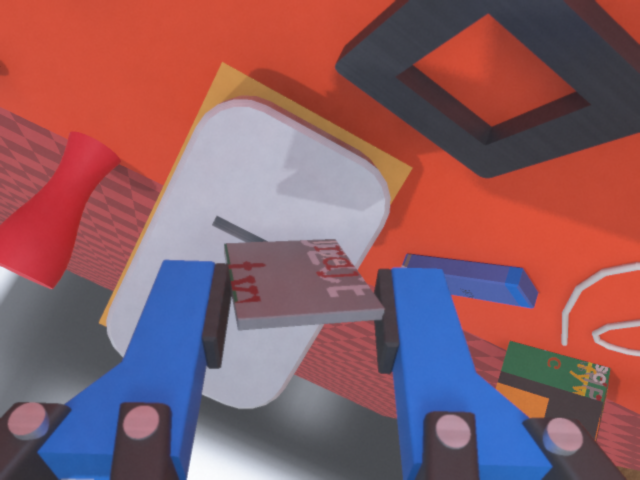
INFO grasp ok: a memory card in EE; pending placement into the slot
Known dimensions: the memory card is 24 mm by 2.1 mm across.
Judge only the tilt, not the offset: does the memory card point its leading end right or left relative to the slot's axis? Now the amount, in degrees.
left, 12°
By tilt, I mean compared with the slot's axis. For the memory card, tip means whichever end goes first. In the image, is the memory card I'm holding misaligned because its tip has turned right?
No
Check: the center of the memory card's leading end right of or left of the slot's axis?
right
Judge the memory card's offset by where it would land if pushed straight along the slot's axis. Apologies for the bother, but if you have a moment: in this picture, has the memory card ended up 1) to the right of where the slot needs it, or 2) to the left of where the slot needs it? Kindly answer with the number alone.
1
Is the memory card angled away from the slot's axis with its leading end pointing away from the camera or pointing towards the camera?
towards
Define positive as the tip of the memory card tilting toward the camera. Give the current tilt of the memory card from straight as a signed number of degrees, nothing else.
2
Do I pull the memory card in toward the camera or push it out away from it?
Push it out away from the camera, 4.1 mm.
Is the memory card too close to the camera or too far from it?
Too close
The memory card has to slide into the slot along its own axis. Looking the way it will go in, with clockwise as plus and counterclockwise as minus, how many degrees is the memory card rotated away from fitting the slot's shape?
-27°
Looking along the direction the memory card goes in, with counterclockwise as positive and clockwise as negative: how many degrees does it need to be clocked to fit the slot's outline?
-27°
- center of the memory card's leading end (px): (280, 245)
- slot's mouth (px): (261, 244)
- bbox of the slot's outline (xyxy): [211, 215, 310, 272]
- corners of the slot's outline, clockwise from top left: (216, 215), (310, 262), (305, 272), (211, 225)
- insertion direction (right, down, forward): [-0.02, -0.30, 0.95]
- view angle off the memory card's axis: 24°
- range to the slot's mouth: 12.7 cm
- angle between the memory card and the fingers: 28°
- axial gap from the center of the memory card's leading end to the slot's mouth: 10.5 mm
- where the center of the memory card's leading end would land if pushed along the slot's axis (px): (282, 230)
